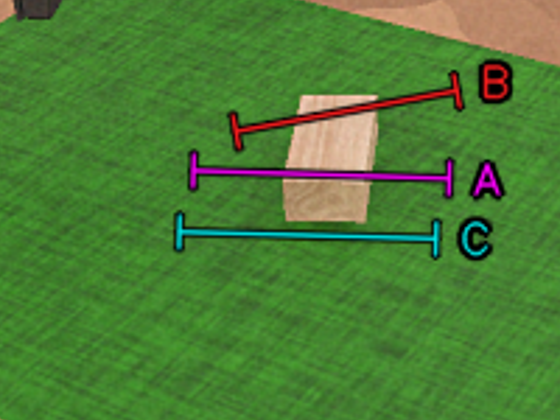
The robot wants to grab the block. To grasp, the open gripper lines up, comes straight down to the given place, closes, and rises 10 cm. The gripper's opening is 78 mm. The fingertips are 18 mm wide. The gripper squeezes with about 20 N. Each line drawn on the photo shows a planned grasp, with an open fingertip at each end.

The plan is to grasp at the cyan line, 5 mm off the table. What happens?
The fingers miss it, and close on air.
